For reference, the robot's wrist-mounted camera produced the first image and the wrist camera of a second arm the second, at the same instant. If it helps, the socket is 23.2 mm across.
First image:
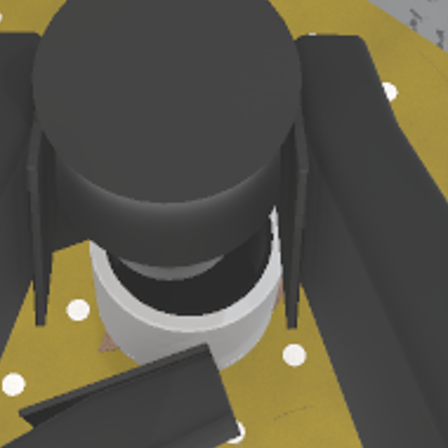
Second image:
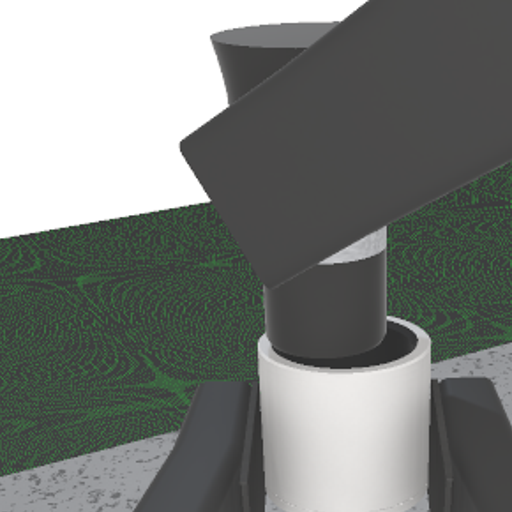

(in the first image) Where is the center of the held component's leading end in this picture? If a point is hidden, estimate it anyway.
(170, 216)

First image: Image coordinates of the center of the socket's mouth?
(188, 234)

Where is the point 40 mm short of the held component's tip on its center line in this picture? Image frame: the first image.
(167, 105)

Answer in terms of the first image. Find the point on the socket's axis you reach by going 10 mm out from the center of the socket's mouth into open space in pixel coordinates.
(189, 211)

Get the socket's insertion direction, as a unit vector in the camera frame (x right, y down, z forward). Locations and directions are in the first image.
[0.00, 0.39, 0.92]

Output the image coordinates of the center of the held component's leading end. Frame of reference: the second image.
(326, 336)

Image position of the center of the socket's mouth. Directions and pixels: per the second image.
(344, 340)

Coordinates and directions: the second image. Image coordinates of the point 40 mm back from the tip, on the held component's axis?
(319, 89)

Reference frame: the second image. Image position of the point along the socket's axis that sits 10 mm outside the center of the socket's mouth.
(343, 284)

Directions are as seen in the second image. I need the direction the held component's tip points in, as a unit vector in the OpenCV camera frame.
[0.02, 0.89, 0.46]

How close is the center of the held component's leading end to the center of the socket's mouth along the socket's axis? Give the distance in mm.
1.5 mm

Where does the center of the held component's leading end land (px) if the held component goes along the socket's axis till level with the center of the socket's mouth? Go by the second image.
(326, 344)

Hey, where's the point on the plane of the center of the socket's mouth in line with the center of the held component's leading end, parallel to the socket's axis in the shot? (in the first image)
(170, 220)

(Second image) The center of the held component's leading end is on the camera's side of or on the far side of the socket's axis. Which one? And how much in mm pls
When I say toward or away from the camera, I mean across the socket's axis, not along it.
Camera's side, 1.8 mm

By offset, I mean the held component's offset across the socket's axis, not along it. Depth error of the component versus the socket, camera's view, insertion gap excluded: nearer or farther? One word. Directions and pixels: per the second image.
nearer

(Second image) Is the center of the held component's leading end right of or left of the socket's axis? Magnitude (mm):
Left, 3.0 mm

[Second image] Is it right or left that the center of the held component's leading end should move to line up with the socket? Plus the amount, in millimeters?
Right, 3.0 mm

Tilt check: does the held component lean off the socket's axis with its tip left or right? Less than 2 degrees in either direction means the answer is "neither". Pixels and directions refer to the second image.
neither

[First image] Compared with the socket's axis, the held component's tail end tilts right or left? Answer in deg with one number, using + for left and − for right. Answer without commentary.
1
